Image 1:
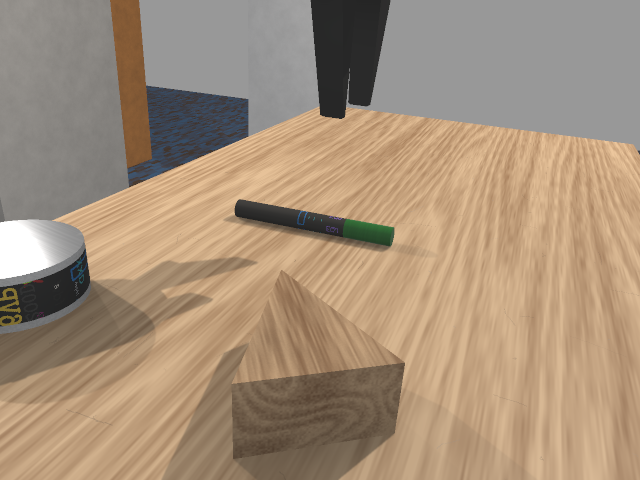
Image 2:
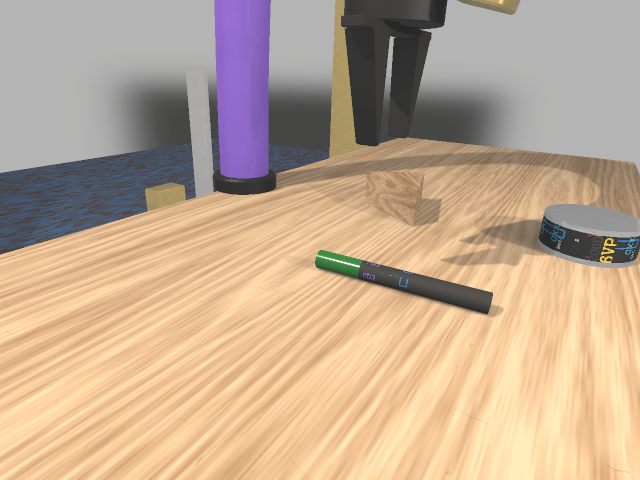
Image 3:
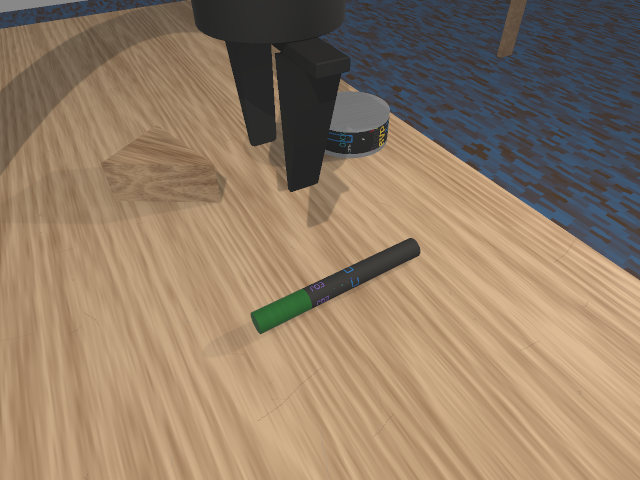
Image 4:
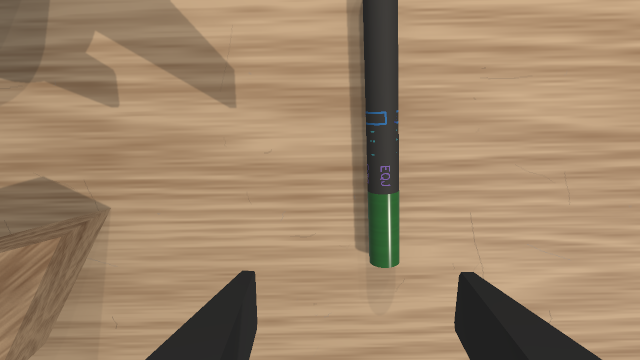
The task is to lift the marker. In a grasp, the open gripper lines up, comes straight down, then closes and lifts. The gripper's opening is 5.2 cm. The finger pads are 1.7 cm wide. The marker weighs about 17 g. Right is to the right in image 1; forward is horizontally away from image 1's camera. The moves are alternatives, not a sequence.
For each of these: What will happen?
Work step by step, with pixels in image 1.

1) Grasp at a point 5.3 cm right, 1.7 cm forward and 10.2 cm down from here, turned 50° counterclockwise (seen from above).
Open fingertips: (383, 222) and (418, 246)
Their height above the table: 0.7 cm
Way in: clear.
The fingers overlap it by 0.7 cm from their tips.
They only catch its edge, so the first finger pushes it aside.
Answer: A finger catches its edge, and pushes it aside.

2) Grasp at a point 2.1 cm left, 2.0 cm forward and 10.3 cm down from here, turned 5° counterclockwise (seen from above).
Open fingertips: (300, 241) and (321, 218)
Their height above the table: 0.6 cm
Way in: clear.
The fingers overlap it by 1.0 cm from their tips.
Width at the pads: 1.5 cm
Once gripped, the pads press on it head-on.
Weight: about 17 g
Center of mass: (312, 221), 0.3 cm horizontally from the middle of where it's gripped
The pads can hold that.
Answer: It's held firmly, and lifts cleanly.

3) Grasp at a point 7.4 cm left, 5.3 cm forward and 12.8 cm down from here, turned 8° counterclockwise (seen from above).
Open fingertips: (241, 247) and (262, 225)
Their height above the table: -1.8 cm
Way in: a finger hits the table at (255, 207).
Answer: A finger hits the table on the way in.

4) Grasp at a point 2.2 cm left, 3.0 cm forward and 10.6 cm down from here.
Open fingertips: (297, 238) and (321, 216)
Their height above the table: 0.4 cm
Way in: clear.
The fingers overlap it by 1.2 cm from their tips.
Width at the pads: 1.6 cm
Once gripped, the pads press on it head-on.
Weight: about 17 g
Center of mass: (312, 221), 0.2 cm horizontally from the middle of where it's gripped
The pads can hold that.
Answer: It's held firmly, and lifts cleanly.

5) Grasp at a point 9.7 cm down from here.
Open fingertips: (325, 245) and (348, 222)
Their height above the table: 1.2 cm
Way in: a finger hits the marker at (356, 220).
Answer: A finger hits the marker on the way in.

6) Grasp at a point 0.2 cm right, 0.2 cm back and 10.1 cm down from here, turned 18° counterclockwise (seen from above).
Open fingertips: (338, 253) and (341, 226)
Their height above the table: 0.8 cm
Way in: a finger hits the marker at (333, 217).
Answer: A finger hits the marker on the way in.

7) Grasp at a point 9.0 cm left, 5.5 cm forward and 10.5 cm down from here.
Open fingertips: (219, 221) and (249, 202)
Their height above the table: 0.5 cm
Way in: clear.
The fingers overlap it by 1.2 cm from their tips.
Width at the pads: 1.5 cm
Once gripped, the pads press on it head-on.
Weight: about 17 g
Center of mass: (312, 221), 6.9 cm horizontally from the middle of where it's gripped
The pads can hold that.
Answer: It's held firmly, and lifts cleanly.

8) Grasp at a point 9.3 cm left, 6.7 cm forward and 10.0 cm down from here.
Open fingertips: (217, 209) and (247, 192)
Their height above the table: 1.0 cm
Way in: clear.
Between the pads: nothing. They close 0.3 cm to the side of it.
Answer: The fingers miss it, and close on air.
